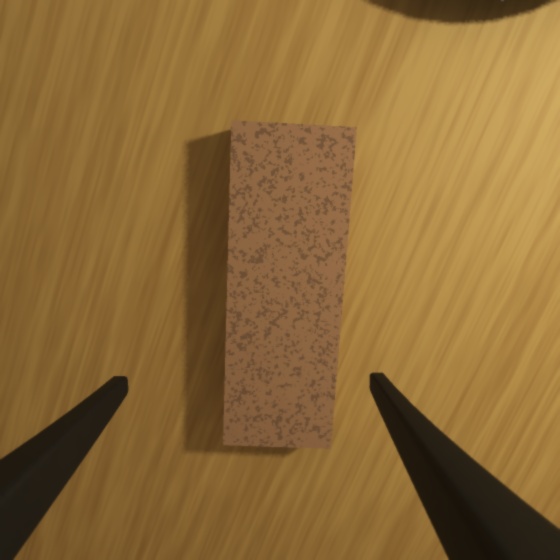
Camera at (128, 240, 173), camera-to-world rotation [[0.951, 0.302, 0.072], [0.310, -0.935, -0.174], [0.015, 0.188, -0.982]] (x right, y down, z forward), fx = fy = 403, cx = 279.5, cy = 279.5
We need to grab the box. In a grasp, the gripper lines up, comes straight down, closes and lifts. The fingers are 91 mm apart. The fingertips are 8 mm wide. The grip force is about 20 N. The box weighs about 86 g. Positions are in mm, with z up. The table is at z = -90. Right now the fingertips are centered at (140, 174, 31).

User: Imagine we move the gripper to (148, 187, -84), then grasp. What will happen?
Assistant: It's held firmly, and lifts cleanly.

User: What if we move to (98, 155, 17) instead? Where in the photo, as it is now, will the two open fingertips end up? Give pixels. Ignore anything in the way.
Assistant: (27, 382) and (249, 379)

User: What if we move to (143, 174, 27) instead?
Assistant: (138, 382) and (374, 379)

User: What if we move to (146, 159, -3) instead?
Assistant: (159, 385) and (353, 382)

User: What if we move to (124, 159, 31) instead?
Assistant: (76, 407) and (316, 403)

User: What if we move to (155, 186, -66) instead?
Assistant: (213, 303) and (361, 302)

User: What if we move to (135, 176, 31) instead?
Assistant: (118, 375) and (360, 372)

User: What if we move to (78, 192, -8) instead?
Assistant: (33, 272) and (236, 270)

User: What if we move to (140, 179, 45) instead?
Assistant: (117, 389) and (383, 385)
